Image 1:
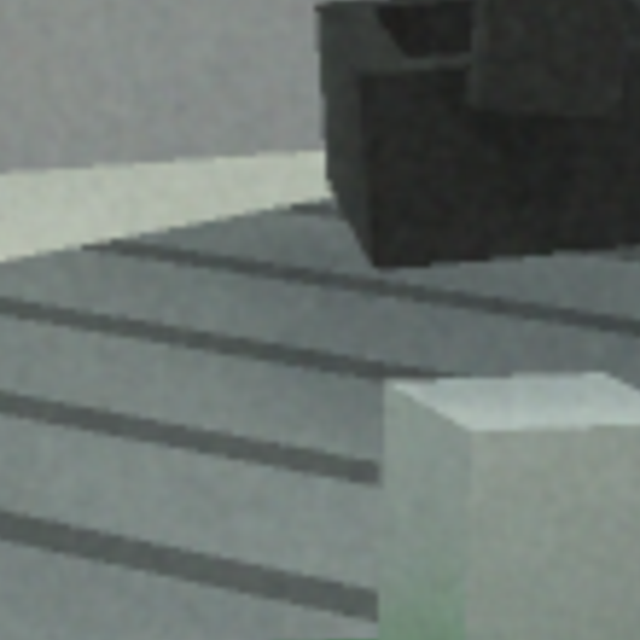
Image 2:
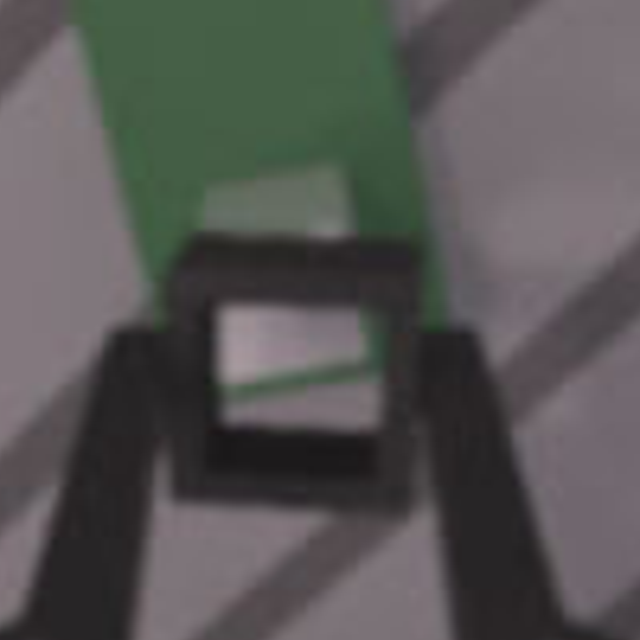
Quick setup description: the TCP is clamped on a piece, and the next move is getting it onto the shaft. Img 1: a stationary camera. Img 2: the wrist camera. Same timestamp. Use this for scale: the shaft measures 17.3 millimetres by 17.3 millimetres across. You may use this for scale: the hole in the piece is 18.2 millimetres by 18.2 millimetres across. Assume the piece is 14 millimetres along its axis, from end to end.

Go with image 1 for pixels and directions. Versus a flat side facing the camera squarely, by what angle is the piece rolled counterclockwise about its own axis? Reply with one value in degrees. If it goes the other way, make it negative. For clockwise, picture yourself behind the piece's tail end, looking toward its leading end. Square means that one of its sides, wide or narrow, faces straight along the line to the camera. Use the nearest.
9
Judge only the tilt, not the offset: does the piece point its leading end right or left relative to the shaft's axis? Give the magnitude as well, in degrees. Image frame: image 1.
5° right
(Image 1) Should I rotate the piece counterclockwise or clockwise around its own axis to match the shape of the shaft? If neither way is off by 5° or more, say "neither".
counterclockwise
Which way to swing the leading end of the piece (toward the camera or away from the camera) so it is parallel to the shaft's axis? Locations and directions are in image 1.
toward
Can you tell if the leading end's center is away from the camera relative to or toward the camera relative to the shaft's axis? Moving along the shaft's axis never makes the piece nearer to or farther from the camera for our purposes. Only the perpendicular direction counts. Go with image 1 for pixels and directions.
away
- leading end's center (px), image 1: [524, 210]
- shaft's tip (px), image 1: [539, 401]
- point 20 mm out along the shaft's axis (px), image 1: [548, 128]
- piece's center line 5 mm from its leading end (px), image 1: [520, 144]
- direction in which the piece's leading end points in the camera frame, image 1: [0.09, 0.97, 0.23]
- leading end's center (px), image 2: [304, 348]
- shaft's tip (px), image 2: [279, 306]
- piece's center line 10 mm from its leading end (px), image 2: [293, 380]
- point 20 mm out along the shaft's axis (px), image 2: [270, 382]
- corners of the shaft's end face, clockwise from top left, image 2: [190, 252], [336, 224], [366, 358], [225, 383]
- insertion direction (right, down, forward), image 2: [0.04, -0.42, 0.90]
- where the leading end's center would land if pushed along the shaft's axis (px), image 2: [308, 299]
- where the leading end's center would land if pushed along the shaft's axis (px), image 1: [518, 391]
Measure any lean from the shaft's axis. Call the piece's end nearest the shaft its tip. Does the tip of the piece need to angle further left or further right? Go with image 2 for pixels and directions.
Further left
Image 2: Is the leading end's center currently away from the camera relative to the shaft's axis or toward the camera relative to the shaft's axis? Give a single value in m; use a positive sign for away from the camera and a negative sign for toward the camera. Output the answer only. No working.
-0.0012
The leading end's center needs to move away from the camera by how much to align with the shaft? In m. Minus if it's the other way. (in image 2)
0.0012
